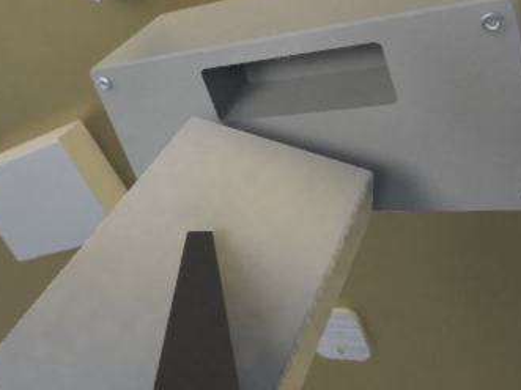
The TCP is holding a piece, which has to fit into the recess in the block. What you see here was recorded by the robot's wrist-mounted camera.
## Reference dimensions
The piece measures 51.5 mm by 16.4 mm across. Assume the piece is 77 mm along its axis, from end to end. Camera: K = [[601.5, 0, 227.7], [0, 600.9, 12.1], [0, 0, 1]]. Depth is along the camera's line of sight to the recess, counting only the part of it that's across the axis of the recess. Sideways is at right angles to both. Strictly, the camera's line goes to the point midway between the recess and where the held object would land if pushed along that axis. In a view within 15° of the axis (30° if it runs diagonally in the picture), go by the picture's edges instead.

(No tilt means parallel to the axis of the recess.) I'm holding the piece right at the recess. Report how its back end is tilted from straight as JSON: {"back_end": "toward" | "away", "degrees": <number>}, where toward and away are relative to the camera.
{"back_end": "away", "degrees": 10}
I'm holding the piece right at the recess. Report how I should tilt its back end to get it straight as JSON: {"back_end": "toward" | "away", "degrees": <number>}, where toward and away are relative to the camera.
{"back_end": "toward", "degrees": 10}
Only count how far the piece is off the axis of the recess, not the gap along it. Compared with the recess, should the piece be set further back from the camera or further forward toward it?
Further forward
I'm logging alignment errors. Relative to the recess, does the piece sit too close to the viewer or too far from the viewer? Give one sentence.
It sits too far from the viewer.
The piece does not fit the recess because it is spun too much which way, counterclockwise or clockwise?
clockwise
